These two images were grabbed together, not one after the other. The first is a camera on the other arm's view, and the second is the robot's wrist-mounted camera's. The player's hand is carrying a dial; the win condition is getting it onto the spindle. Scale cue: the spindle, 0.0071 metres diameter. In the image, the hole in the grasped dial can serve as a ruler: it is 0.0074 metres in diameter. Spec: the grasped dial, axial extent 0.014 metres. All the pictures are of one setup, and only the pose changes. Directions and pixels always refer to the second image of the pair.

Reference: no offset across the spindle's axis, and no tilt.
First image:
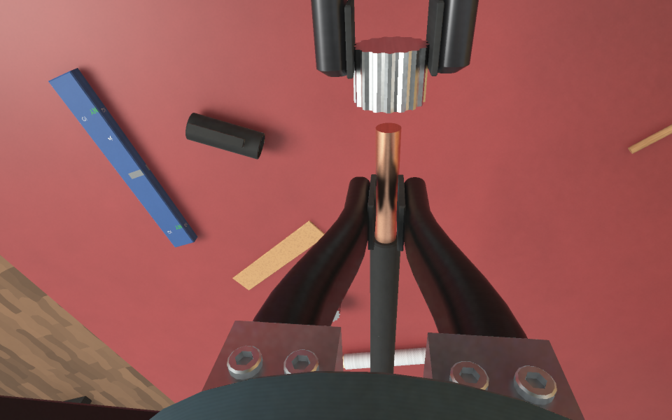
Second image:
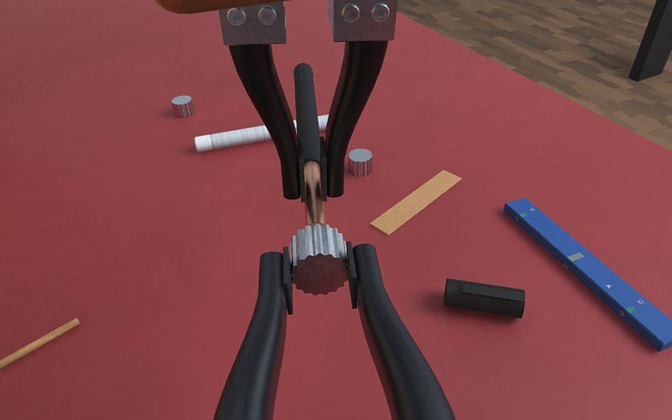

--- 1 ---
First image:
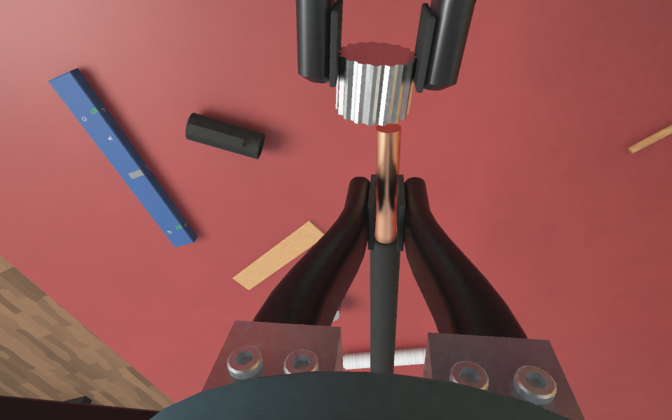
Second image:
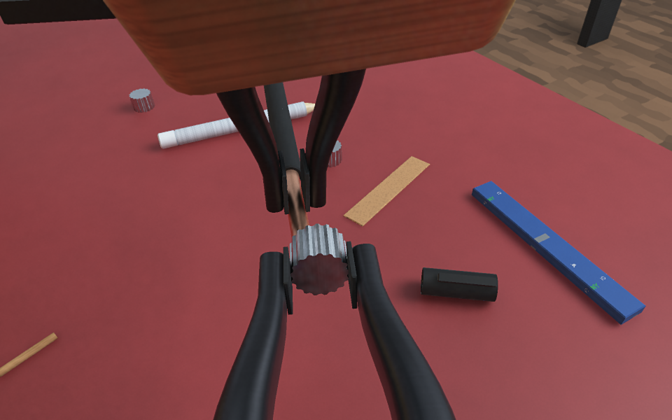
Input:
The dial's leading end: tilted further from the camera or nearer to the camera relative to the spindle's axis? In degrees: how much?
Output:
further, 4 deg

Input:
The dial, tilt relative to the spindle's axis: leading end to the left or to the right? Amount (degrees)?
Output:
right, 5 deg

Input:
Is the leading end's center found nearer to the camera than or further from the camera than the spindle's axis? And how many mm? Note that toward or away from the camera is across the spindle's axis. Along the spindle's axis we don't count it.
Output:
nearer, 4.9 mm

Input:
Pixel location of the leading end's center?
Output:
[317, 245]

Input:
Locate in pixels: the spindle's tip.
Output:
[302, 242]

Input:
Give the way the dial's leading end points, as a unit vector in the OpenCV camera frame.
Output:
[-0.09, -0.62, 0.78]

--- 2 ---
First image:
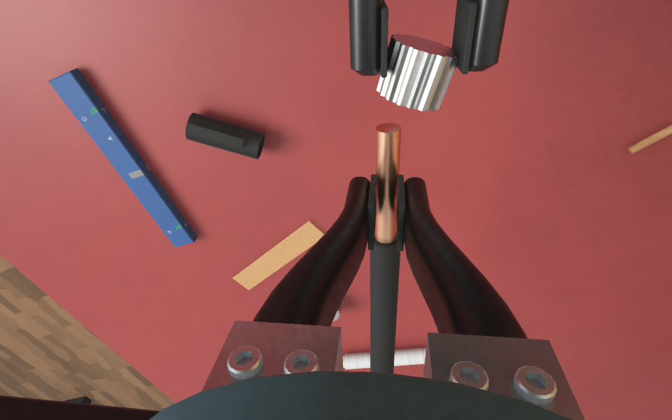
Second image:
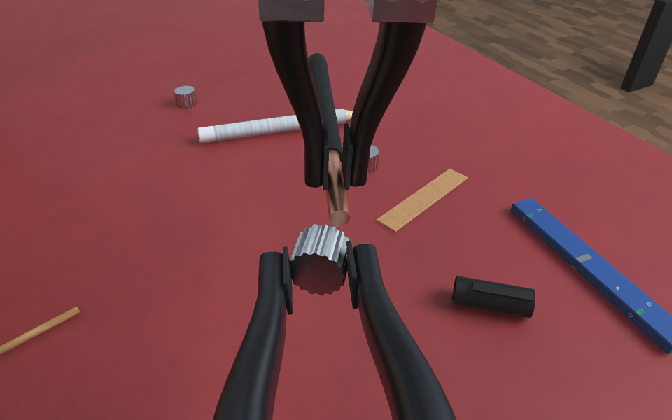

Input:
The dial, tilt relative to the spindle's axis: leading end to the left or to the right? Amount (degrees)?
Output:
right, 15 deg

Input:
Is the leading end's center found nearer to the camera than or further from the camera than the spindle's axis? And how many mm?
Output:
further, 5.4 mm

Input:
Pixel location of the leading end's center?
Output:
[324, 245]

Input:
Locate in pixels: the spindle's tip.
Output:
[339, 218]

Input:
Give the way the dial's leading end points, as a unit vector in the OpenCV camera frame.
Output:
[0.18, -0.61, 0.77]

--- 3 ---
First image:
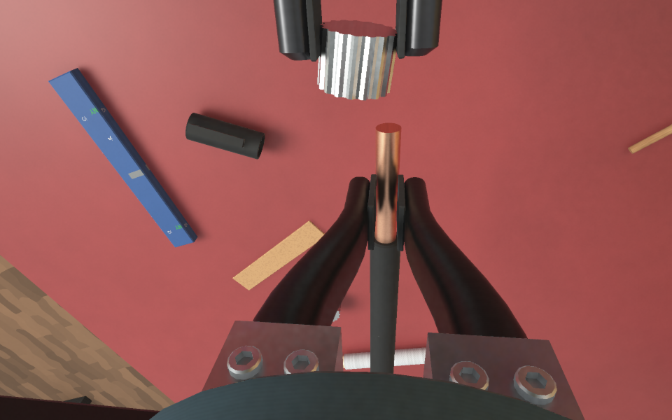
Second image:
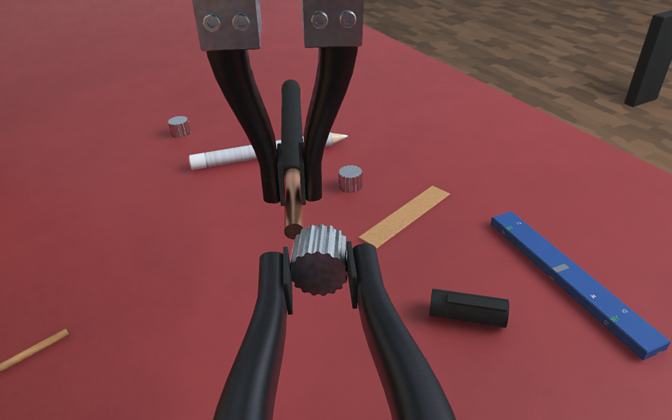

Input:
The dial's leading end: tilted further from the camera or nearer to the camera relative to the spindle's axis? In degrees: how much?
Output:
0 deg

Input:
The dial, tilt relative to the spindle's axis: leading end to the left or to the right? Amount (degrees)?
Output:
right, 8 deg

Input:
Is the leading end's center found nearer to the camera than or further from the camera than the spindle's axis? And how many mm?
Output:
nearer, 2.5 mm

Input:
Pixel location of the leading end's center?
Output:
[321, 246]

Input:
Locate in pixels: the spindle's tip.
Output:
[294, 231]

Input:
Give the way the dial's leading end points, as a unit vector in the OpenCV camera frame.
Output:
[0.05, -0.57, 0.82]

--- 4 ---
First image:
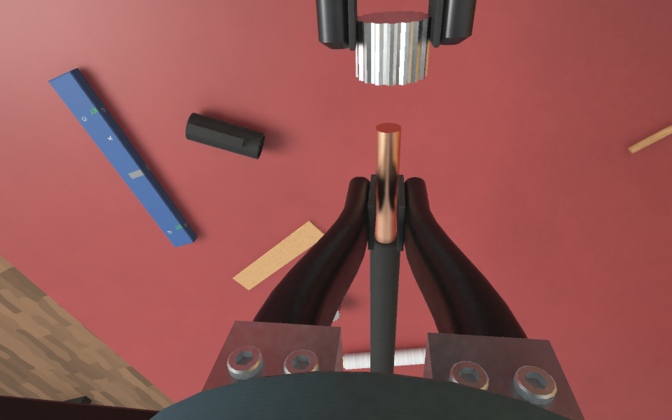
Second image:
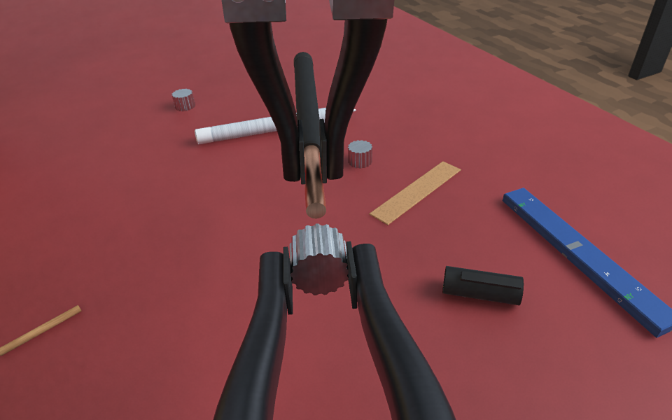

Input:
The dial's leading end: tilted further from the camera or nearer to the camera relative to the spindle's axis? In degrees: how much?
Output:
0 deg

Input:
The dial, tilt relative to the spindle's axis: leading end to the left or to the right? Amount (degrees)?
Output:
0 deg

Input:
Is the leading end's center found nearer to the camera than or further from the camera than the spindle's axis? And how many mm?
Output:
further, 4.2 mm

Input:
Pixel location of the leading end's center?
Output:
[317, 245]

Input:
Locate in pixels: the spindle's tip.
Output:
[316, 210]

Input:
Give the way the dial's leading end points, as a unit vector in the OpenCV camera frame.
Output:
[-0.09, -0.62, 0.78]

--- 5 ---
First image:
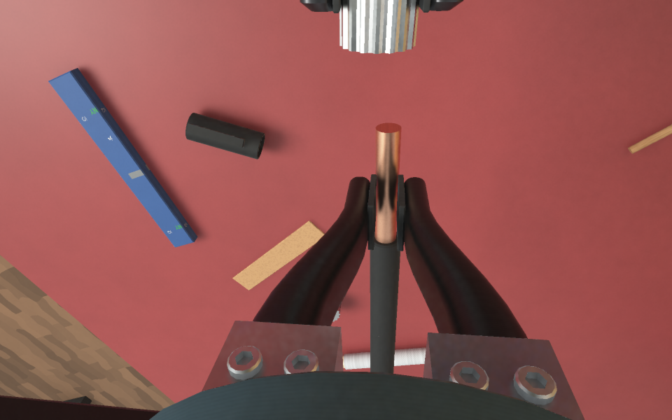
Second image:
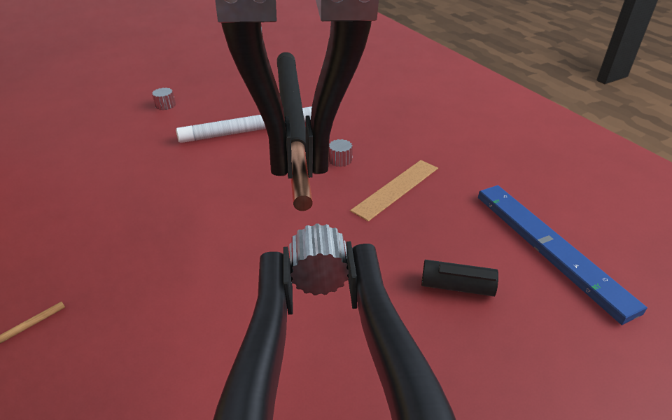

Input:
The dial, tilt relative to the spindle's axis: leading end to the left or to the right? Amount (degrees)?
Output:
right, 2 deg

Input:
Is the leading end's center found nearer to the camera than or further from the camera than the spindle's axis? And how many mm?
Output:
further, 1.9 mm

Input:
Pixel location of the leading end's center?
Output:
[317, 245]

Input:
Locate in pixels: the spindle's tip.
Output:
[303, 203]

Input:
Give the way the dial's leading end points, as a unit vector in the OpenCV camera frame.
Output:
[-0.09, -0.62, 0.78]
